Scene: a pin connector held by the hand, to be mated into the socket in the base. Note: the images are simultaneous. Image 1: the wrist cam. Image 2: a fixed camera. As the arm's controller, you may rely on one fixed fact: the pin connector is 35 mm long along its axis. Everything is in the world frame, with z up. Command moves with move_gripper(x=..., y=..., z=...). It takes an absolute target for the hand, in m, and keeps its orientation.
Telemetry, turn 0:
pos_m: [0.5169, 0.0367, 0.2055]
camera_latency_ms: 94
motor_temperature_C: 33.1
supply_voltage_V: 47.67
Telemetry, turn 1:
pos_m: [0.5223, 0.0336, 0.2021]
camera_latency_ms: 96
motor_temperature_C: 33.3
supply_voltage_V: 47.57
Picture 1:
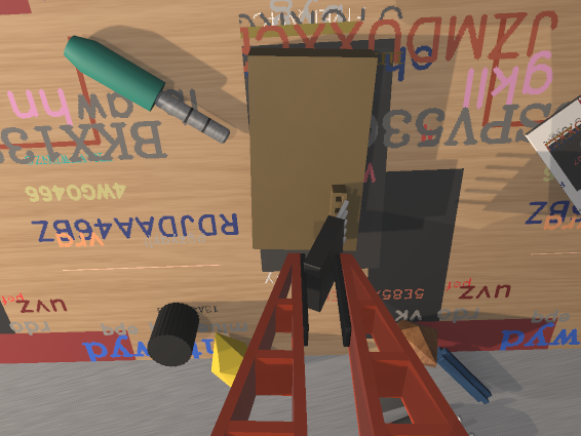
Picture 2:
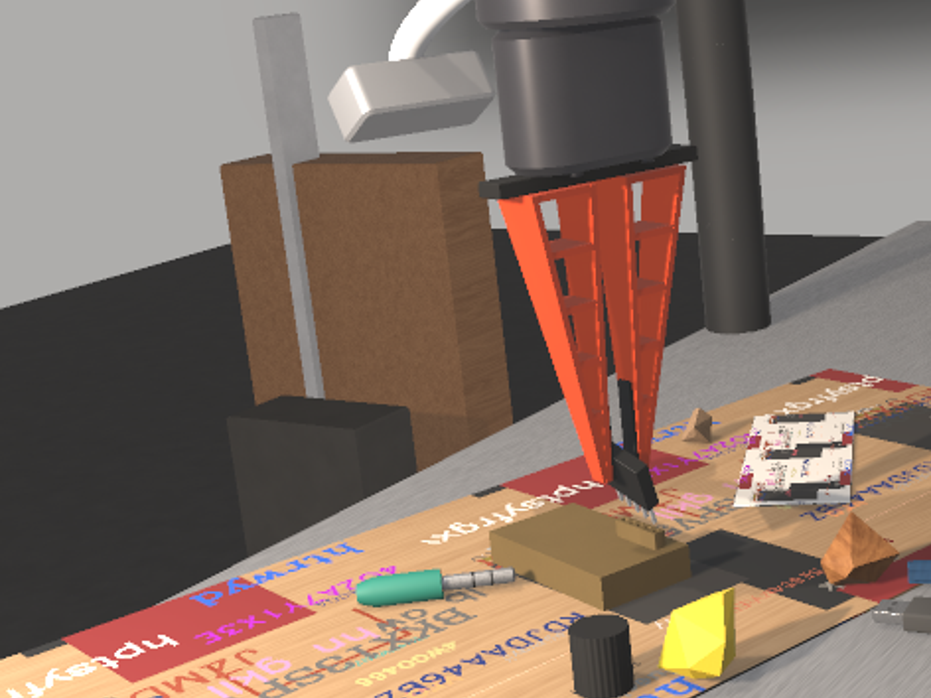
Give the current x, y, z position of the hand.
[0.5223, 0.0336, 0.2021]
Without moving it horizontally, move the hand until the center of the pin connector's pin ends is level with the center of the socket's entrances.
move_gripper(x=0.5223, y=0.0336, z=0.1975)
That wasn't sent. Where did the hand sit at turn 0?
[0.5169, 0.0367, 0.2055]
